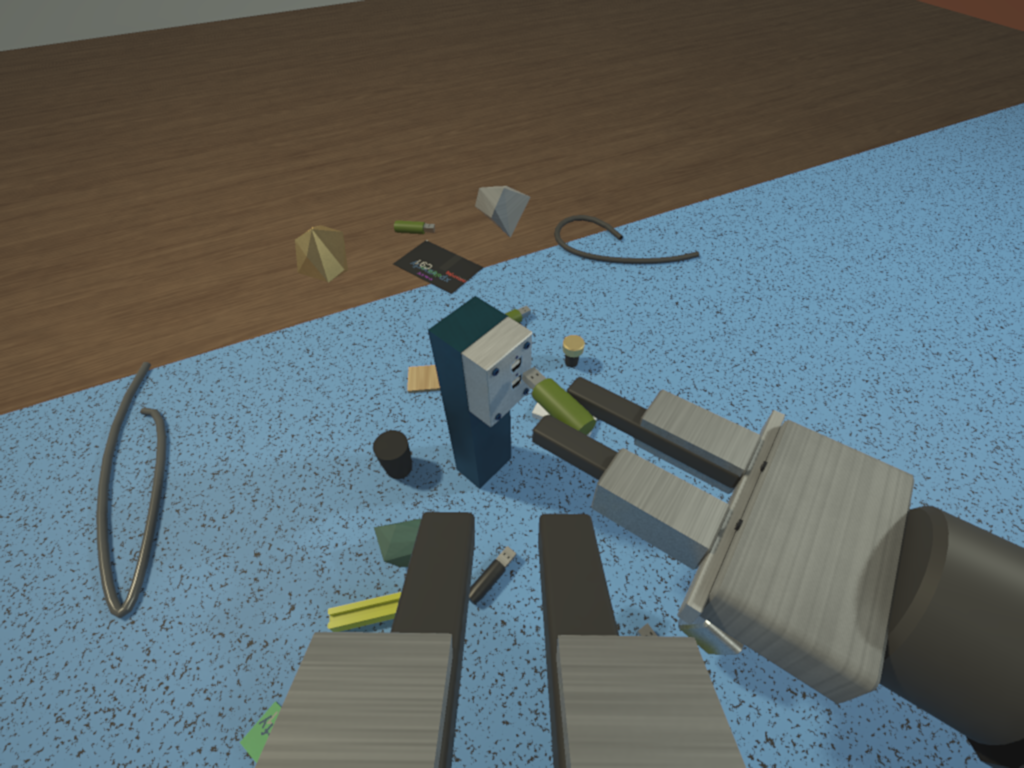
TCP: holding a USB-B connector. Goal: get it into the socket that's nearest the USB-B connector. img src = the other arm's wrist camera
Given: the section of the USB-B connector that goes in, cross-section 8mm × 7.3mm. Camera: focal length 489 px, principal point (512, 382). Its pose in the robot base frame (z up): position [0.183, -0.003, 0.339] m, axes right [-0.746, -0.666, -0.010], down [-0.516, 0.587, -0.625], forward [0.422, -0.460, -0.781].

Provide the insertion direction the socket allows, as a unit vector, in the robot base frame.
[1.00, 0.00, 0.00]
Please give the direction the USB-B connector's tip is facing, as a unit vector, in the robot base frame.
[0.98, -0.19, -0.02]
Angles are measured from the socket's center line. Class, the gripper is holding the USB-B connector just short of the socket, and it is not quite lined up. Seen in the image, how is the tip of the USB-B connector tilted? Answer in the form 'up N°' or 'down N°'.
up 8.3°
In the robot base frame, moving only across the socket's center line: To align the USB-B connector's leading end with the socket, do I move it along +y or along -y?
+y
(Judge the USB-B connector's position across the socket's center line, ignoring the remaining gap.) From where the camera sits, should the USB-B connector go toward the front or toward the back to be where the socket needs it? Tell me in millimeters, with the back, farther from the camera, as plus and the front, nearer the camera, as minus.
-3.0 mm
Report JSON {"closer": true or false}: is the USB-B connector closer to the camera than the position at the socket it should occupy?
{"closer": false}
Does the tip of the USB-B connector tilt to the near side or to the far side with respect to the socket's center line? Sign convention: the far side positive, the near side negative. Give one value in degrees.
+7.0
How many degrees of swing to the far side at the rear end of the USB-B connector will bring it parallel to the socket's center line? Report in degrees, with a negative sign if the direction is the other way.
+7.0
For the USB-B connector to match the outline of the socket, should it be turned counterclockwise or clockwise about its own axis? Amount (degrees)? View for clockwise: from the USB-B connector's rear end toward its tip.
Can't tell exactly from this view: somewhere between 19.0° clockwise and 13.0° counterclockwise. I'd look again from closer, or from another side.
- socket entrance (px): (516, 365)
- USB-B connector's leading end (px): (527, 374)
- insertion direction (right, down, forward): [-0.75, -0.52, 0.42]
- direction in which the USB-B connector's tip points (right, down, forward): [-0.61, -0.60, 0.52]
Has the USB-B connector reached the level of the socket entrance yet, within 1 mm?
no
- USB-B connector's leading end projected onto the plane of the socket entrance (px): (517, 367)
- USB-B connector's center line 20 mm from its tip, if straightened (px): (556, 393)
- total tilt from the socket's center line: 10.9°
